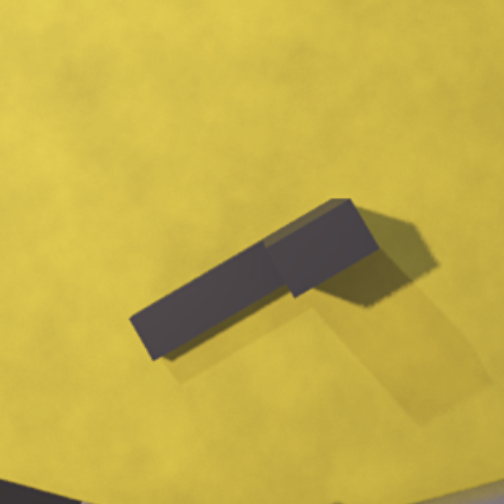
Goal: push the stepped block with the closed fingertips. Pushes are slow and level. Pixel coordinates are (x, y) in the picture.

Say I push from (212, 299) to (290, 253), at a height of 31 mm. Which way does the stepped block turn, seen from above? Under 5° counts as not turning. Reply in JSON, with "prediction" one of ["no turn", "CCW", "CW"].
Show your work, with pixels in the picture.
In the picture, it goes mostly right.
The center of mass is at (284, 259).
The push's line passes through the center of mass.
Pushing right, through the center of mass, slides it with almost no turn.
Answer: {"prediction": "no turn"}
